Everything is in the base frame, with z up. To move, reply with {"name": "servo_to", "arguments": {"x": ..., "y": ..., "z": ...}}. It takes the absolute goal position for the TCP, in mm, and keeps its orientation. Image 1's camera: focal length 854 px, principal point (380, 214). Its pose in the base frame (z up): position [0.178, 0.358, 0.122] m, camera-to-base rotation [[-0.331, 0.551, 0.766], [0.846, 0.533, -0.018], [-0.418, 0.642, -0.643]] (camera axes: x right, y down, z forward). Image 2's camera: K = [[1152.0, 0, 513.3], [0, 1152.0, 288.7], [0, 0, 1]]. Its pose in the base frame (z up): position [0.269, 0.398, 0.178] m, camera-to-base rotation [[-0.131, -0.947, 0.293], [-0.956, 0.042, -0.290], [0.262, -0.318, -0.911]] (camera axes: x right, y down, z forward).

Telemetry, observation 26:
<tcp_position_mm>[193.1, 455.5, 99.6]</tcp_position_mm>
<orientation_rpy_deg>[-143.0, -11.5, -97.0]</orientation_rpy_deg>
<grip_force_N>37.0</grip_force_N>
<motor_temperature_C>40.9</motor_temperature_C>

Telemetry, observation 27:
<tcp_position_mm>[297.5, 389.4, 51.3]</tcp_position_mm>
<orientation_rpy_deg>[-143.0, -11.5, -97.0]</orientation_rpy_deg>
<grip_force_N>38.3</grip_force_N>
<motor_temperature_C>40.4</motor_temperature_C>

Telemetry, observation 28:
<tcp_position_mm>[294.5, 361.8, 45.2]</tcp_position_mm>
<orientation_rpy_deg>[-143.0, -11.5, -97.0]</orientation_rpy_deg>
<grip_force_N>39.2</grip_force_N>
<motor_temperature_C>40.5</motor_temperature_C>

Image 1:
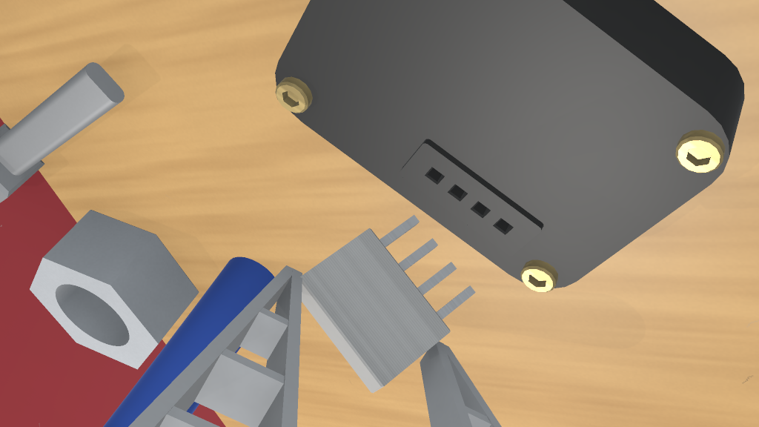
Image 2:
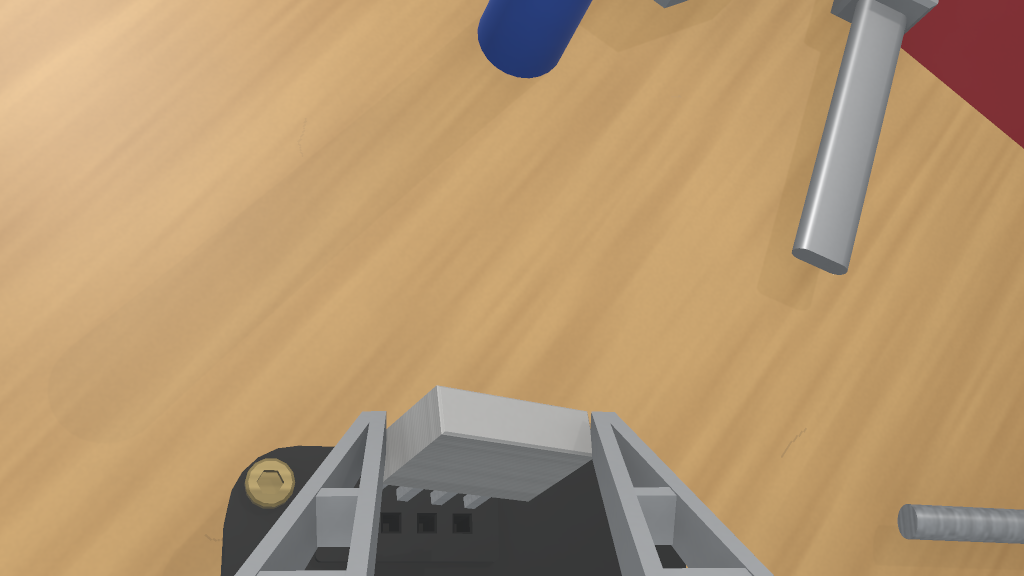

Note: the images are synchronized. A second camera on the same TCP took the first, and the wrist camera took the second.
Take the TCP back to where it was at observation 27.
{"name": "servo_to", "arguments": {"x": 297.5, "y": 389.4, "z": 51.3}}
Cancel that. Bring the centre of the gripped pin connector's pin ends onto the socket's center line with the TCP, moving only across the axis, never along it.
{"name": "servo_to", "arguments": {"x": 292.7, "y": 361.1, "z": 45.2}}
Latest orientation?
[-143.0, -11.5, -97.0]
